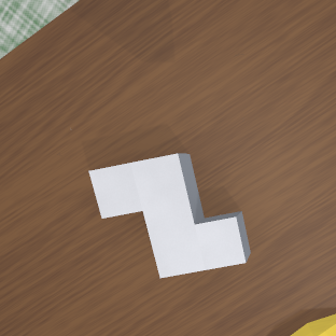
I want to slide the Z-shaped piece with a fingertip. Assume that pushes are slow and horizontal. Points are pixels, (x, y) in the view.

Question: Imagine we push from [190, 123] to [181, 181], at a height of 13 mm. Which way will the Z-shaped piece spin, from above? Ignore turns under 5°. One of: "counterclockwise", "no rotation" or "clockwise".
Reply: no rotation
